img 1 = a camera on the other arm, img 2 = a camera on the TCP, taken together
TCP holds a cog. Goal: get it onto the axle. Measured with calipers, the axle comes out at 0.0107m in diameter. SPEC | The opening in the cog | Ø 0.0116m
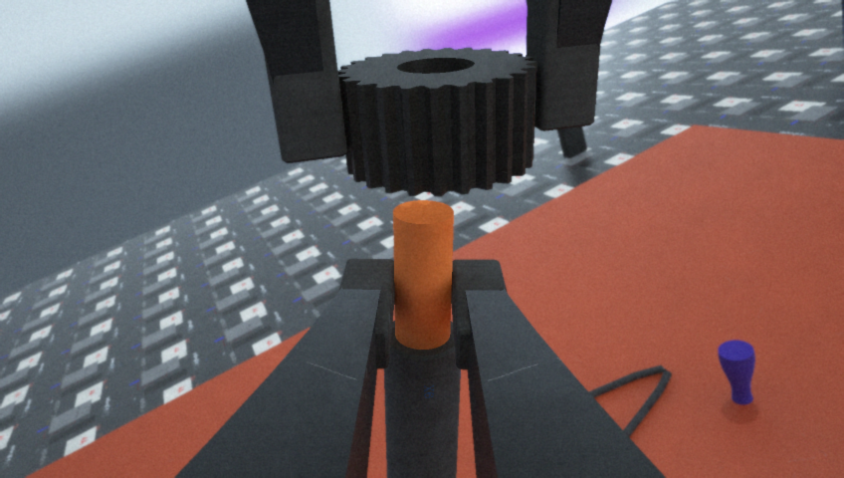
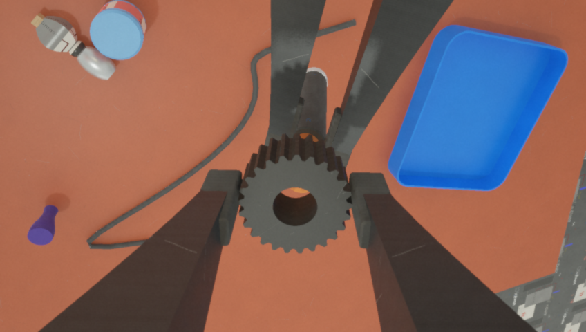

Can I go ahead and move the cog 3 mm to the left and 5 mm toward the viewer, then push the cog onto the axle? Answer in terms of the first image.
Not yet. That move goes the wrong way. Swing the cog's rear end 3.3° to the right, pivoting on its leading end. Move the cog 3 mm to the left and 5 mm away from the viewer. Then guide it straight on.
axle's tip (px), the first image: [423, 211]
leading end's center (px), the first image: [439, 160]
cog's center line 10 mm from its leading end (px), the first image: [436, 97]
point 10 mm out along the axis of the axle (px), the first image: [423, 156]
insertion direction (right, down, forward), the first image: [-0.01, 0.90, 0.44]
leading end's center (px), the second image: [295, 180]
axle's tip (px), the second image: [301, 178]
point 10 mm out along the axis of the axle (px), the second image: [299, 194]
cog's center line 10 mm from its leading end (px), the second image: [295, 197]
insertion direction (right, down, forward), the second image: [0.08, -0.44, 0.89]
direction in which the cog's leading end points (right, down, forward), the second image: [0.01, -0.43, 0.90]
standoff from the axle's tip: 11 mm
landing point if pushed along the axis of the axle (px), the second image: [297, 163]
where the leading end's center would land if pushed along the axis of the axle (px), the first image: [438, 222]
